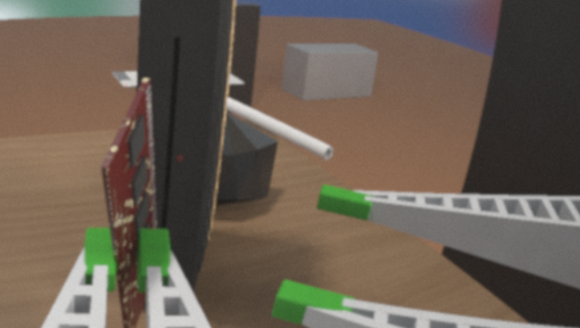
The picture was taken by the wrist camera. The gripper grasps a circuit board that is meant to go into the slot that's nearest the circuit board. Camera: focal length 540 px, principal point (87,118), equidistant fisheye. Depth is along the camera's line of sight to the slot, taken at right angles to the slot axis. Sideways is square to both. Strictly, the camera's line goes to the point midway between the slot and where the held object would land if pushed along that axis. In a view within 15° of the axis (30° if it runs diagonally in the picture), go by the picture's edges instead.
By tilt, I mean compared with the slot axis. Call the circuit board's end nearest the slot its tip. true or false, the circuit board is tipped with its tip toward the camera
true
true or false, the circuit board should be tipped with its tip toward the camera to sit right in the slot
false
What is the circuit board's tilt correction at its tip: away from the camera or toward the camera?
The tip needs 21° away from the camera.
